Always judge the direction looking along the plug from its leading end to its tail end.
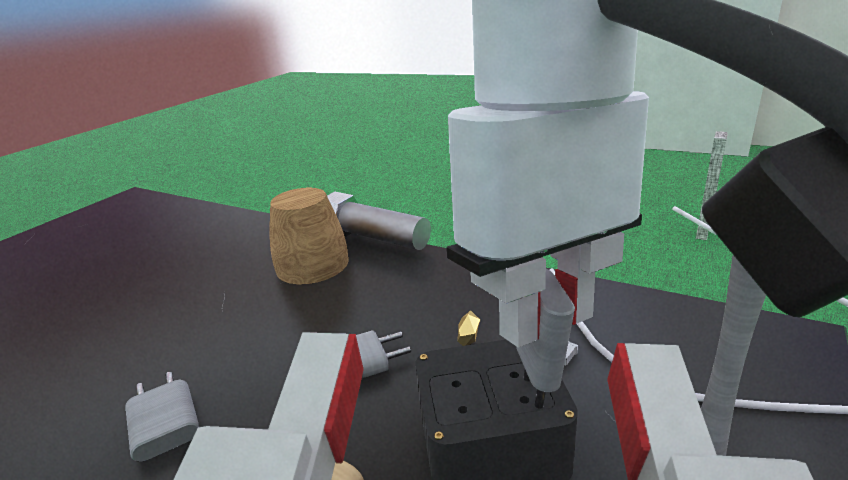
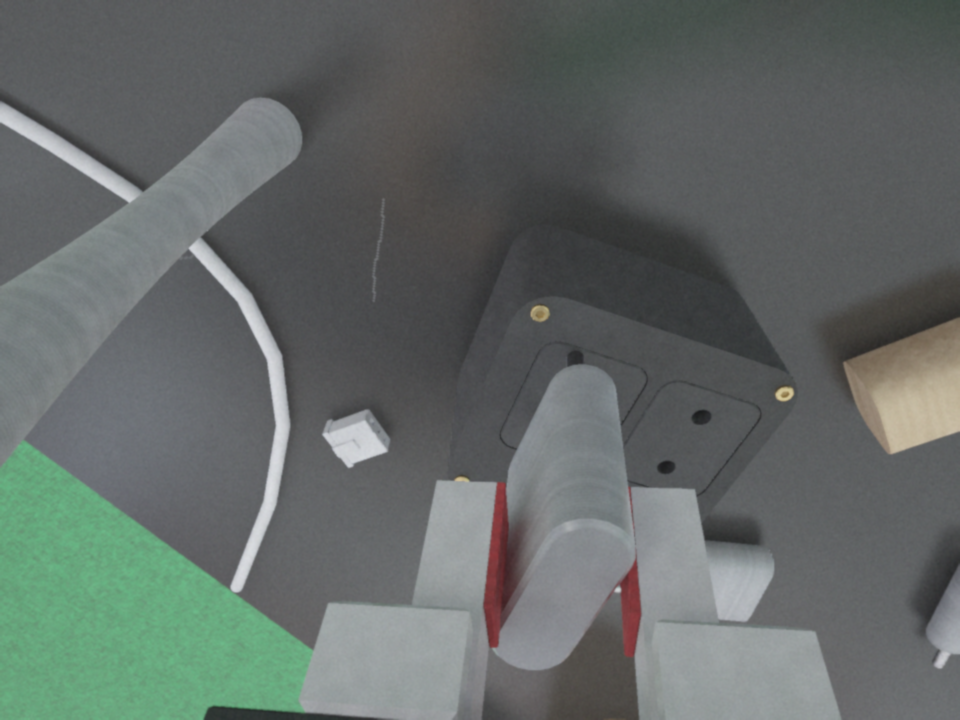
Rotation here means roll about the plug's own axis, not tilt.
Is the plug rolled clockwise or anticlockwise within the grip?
anticlockwise
